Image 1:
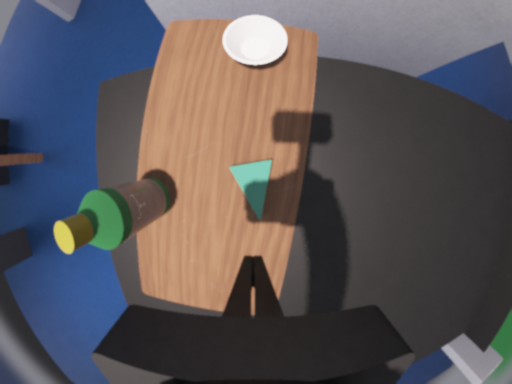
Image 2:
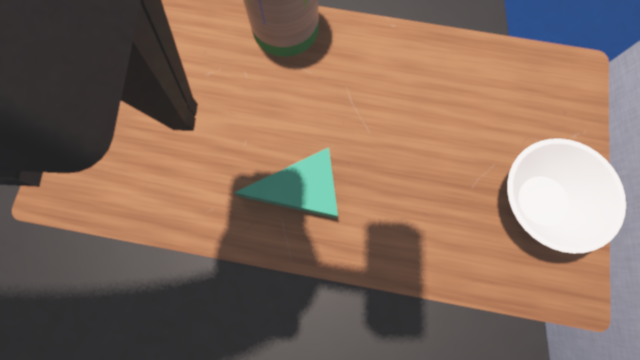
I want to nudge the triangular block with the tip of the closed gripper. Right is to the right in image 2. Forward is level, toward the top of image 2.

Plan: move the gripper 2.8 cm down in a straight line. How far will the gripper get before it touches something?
All the way
